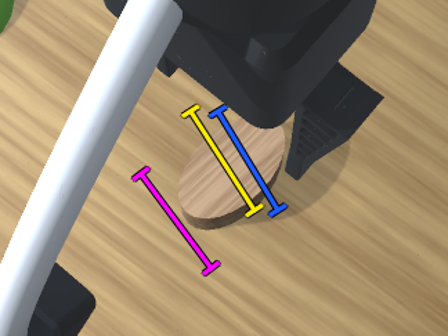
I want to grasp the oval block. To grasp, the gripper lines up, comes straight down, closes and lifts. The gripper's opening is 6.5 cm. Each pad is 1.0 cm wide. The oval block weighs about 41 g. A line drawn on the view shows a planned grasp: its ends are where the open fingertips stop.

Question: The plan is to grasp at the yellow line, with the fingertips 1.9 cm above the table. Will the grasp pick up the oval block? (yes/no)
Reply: yes
